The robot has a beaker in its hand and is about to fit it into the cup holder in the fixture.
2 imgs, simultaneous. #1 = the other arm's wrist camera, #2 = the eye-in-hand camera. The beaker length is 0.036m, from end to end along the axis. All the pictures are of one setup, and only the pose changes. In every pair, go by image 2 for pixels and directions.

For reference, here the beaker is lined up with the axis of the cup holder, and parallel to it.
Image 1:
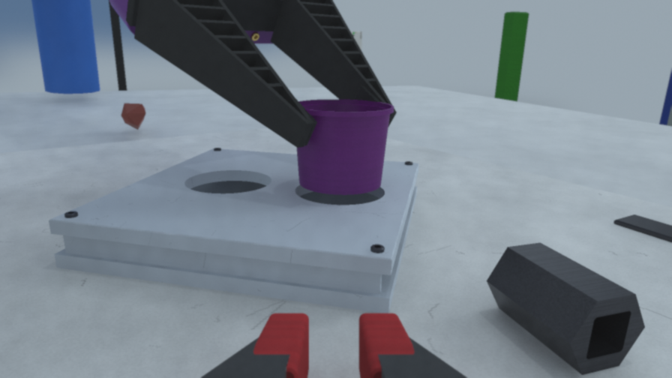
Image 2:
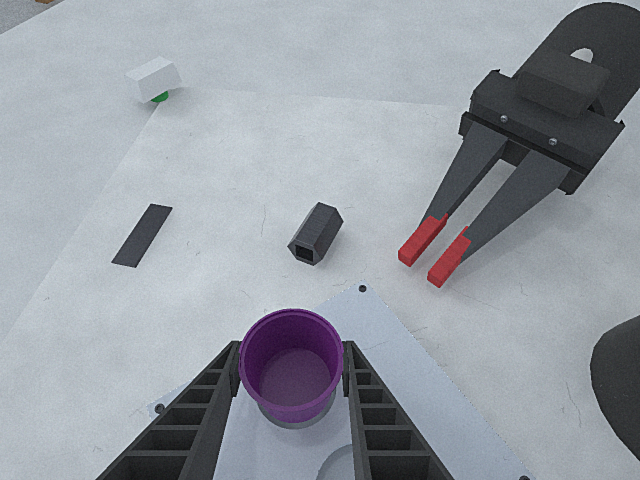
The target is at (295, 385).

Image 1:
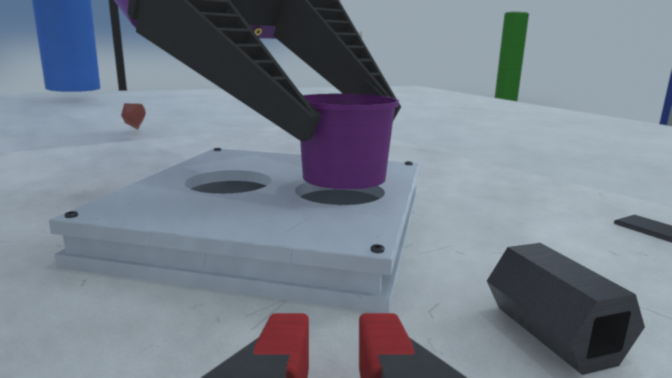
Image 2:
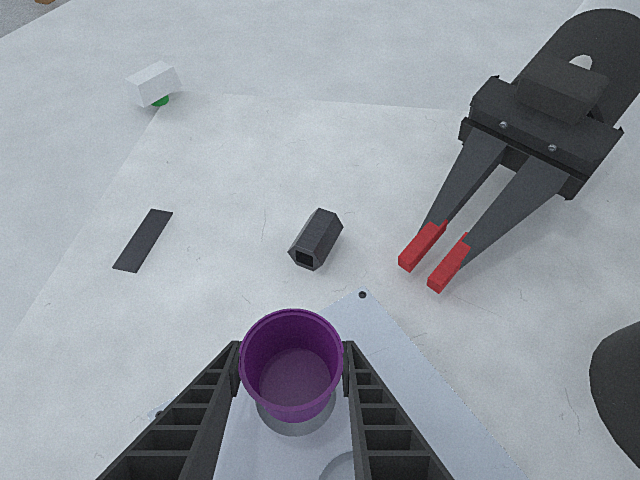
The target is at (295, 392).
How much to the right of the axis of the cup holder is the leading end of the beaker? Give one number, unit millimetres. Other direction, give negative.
+0.5

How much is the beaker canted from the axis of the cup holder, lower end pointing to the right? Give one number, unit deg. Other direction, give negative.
0

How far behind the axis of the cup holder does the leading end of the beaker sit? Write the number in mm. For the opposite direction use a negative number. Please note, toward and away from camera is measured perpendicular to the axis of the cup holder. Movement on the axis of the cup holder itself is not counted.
+2.5

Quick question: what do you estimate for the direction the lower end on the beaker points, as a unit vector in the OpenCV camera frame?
[0.00, 0.60, 0.80]

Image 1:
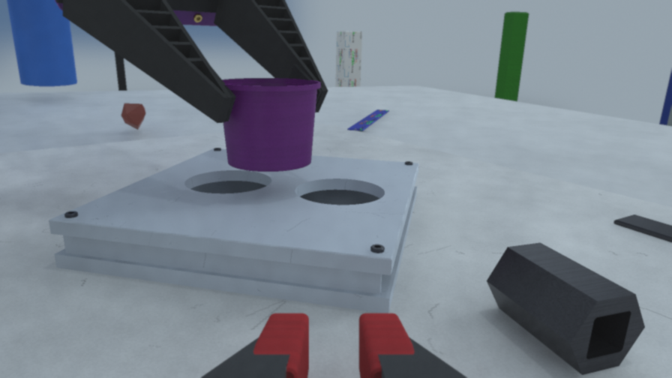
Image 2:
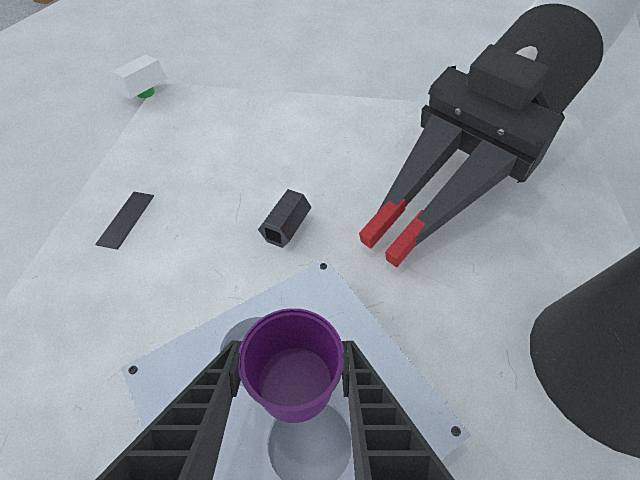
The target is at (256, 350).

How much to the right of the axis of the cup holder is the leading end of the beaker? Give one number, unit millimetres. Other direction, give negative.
+15.5

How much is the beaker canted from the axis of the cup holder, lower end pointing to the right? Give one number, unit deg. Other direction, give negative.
0

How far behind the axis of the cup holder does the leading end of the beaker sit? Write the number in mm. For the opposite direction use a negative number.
-28.5

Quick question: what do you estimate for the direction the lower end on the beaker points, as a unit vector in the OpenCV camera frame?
[0.00, 0.60, 0.80]

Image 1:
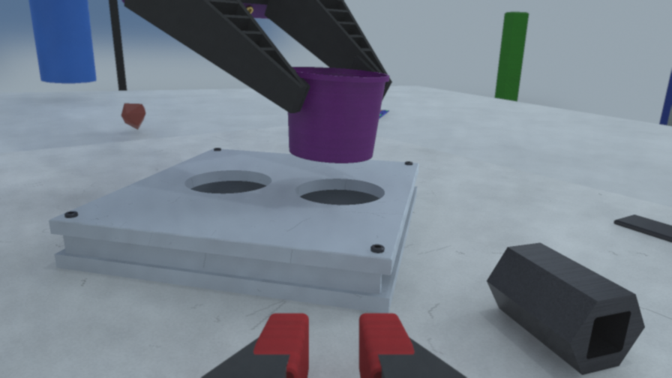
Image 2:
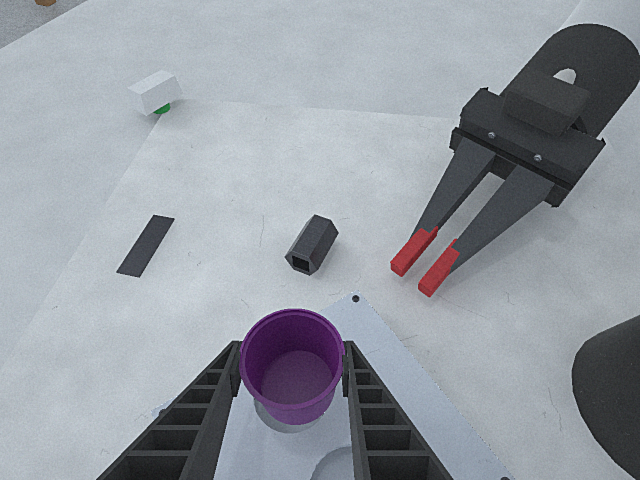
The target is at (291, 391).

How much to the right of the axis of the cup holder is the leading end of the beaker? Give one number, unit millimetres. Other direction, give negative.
+3.5

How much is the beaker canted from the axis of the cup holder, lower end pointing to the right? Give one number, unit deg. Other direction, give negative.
+1

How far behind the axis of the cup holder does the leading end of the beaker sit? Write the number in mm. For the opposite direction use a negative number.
-3.1

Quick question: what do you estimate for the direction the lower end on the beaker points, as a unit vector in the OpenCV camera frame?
[0.02, 0.64, 0.77]

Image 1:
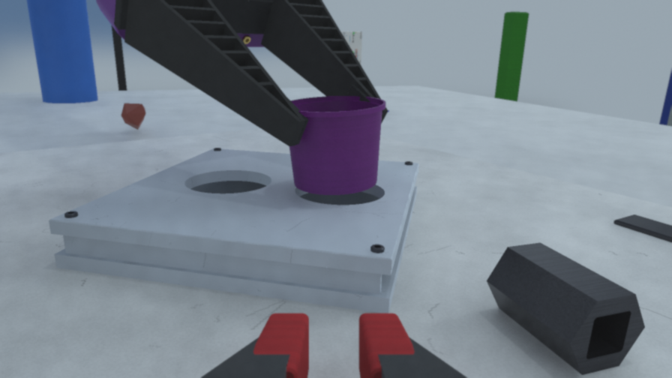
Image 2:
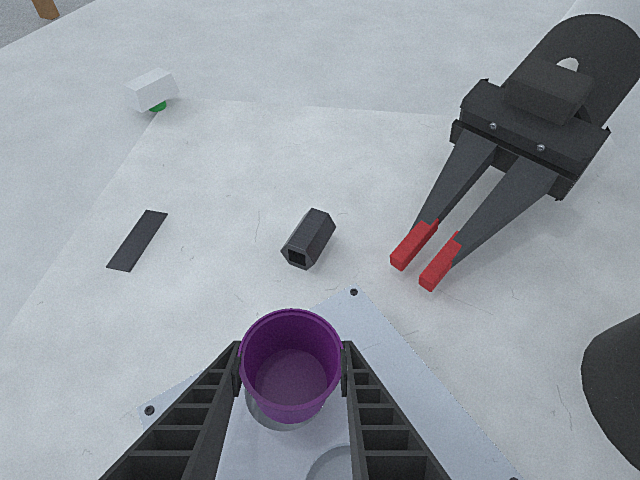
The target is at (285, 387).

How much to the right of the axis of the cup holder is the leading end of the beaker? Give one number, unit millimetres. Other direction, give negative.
+3.0

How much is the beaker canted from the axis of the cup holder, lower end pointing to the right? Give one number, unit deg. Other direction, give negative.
-3

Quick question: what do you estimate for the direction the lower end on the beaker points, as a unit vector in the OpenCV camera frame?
[-0.06, 0.62, 0.78]
